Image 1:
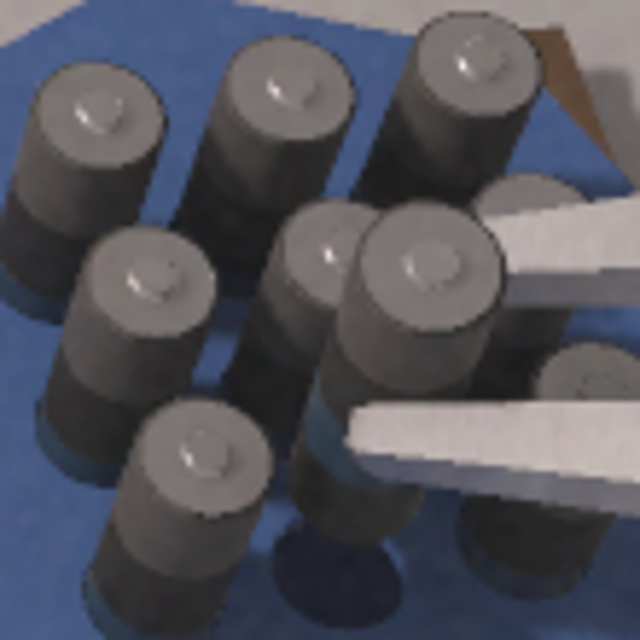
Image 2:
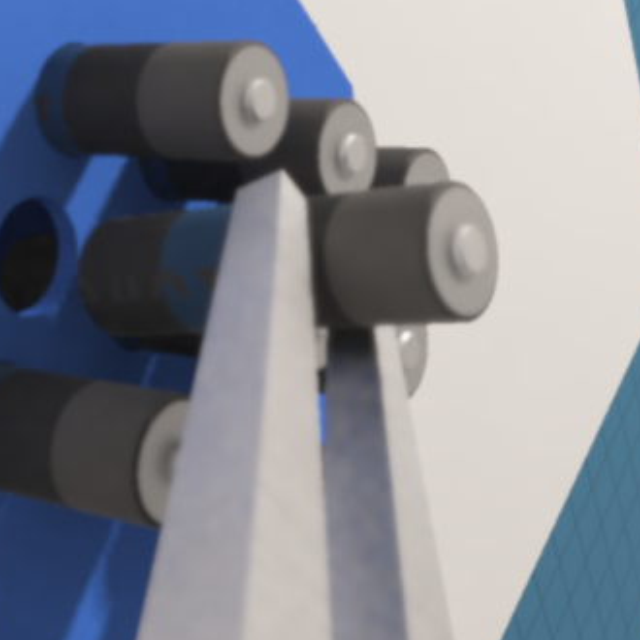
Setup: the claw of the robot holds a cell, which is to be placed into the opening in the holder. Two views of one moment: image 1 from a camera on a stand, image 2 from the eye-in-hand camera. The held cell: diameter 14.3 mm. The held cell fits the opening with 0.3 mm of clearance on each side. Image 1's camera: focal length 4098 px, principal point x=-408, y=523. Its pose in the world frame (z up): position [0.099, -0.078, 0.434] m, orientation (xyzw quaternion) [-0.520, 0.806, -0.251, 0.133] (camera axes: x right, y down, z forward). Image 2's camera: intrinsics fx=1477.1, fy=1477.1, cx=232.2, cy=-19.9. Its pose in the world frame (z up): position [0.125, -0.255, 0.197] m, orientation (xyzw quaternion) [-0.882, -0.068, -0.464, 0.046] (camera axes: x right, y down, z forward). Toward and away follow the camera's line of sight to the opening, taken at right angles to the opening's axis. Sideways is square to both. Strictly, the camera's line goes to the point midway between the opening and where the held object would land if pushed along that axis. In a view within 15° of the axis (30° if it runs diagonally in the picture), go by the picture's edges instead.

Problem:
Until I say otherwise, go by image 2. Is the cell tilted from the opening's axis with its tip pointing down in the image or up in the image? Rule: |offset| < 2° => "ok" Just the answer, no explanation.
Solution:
down

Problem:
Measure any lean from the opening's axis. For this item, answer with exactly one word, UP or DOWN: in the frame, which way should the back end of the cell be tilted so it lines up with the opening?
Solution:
DOWN

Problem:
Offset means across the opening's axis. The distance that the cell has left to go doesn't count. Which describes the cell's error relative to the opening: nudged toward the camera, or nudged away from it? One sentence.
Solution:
It's nudged away from the camera.

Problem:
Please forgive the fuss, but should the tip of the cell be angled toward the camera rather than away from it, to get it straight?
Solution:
Yes

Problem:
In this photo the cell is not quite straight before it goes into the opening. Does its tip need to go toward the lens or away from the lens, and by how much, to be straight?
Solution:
Toward the lens, 4°

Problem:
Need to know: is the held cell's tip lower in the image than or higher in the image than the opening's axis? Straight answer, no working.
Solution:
lower
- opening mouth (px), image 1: x=339, y=567
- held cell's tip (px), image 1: x=355, y=482
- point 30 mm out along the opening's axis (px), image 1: x=406, y=424
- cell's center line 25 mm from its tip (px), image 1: x=391, y=380
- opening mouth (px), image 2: x=35, y=256
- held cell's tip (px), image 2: x=117, y=276
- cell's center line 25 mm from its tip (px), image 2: x=274, y=264
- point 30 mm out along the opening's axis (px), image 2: x=222, y=274
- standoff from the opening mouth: 10 mm
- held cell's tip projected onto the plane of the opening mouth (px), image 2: x=58, y=270
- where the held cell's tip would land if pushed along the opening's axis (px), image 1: x=333, y=529

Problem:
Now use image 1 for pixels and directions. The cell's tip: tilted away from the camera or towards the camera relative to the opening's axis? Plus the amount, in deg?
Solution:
8° away

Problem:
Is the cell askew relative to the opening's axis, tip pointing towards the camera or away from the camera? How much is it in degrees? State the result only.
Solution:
8° away
